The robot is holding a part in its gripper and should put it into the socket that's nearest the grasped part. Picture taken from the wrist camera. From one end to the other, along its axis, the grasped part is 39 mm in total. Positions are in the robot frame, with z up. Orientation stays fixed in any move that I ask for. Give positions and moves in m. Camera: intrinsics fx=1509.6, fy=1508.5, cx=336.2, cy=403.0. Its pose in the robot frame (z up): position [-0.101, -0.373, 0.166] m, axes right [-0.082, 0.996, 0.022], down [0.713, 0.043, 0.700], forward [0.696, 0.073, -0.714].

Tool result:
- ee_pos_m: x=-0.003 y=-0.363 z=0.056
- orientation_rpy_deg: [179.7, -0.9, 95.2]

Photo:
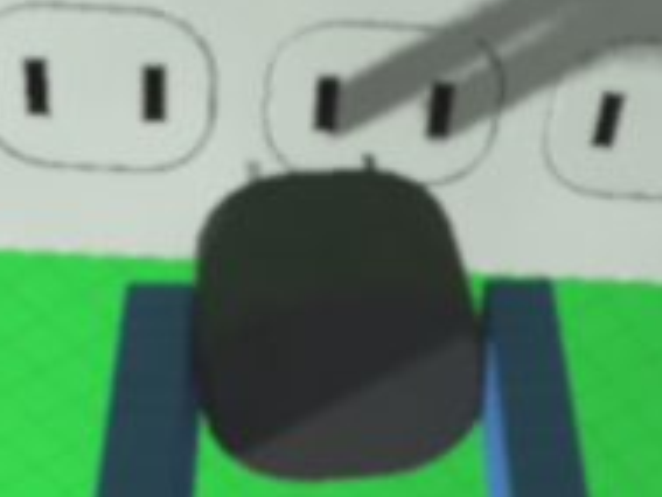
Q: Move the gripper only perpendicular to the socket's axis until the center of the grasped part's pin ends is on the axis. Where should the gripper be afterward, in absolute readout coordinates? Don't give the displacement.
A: x=-0.010 y=-0.355 z=0.056
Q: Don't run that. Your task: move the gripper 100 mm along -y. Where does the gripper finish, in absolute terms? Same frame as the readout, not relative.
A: x=-0.003 y=-0.463 z=0.056
